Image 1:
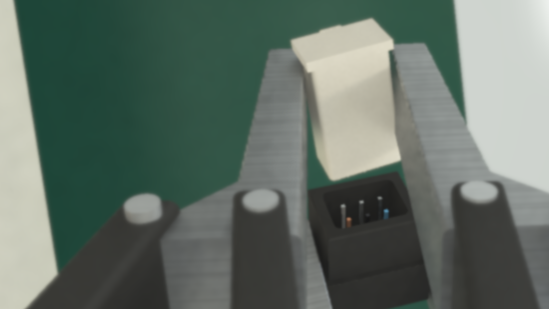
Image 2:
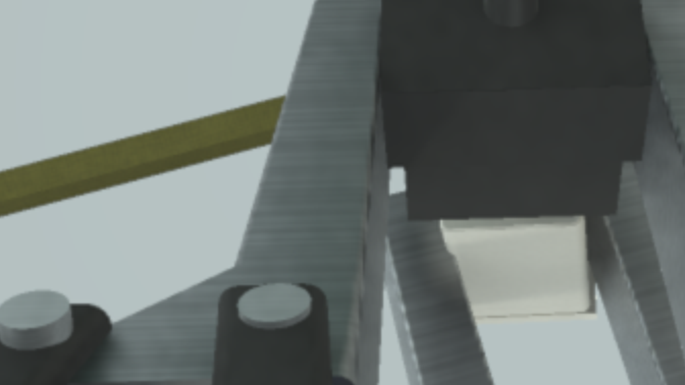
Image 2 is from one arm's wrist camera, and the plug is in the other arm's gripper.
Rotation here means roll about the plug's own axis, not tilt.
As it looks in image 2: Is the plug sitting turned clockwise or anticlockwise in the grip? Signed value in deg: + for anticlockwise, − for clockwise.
-16

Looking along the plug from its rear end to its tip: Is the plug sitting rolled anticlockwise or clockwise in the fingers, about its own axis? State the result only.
Anticlockwise

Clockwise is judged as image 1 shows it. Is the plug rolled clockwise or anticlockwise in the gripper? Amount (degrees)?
16° anticlockwise

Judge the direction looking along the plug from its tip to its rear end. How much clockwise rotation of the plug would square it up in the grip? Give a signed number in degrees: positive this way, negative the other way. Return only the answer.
-16
